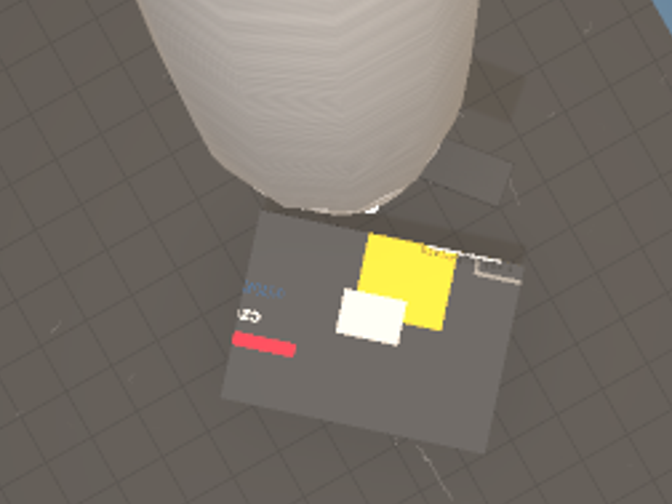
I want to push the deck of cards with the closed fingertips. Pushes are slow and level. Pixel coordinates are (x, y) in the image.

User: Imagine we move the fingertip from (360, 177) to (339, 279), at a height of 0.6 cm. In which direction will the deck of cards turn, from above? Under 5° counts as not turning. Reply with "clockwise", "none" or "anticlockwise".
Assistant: anticlockwise
